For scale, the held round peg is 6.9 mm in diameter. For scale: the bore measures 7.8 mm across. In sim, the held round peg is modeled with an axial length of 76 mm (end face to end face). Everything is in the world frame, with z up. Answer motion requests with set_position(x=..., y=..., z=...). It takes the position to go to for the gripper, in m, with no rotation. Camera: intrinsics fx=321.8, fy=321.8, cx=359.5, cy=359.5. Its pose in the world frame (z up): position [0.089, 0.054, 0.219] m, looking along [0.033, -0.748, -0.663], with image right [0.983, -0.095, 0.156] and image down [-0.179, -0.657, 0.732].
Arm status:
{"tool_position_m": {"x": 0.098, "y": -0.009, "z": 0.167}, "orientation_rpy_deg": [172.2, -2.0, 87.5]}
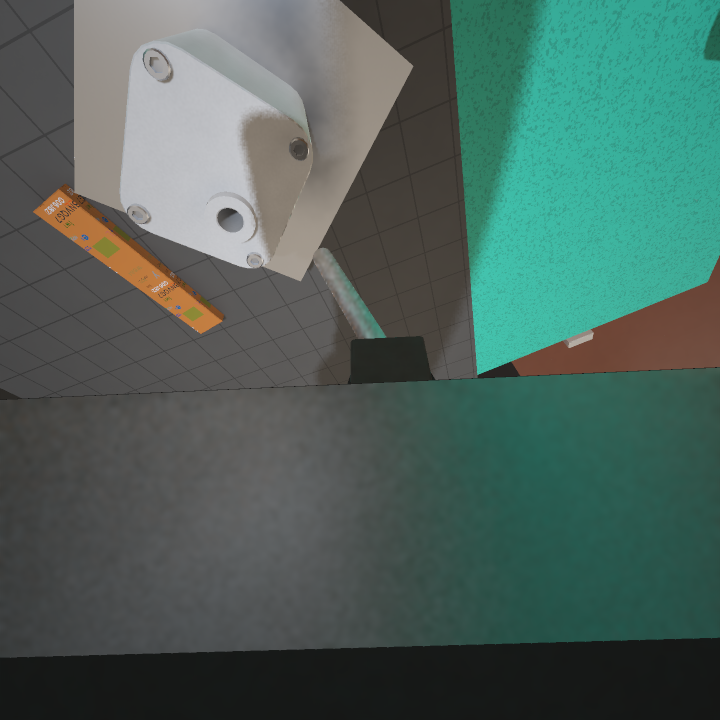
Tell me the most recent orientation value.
[172.2, -2.0, 87.5]
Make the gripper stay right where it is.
set_position(x=0.098, y=-0.009, z=0.167)
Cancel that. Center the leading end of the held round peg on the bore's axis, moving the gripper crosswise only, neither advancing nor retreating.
set_position(x=0.072, y=0.008, z=0.167)
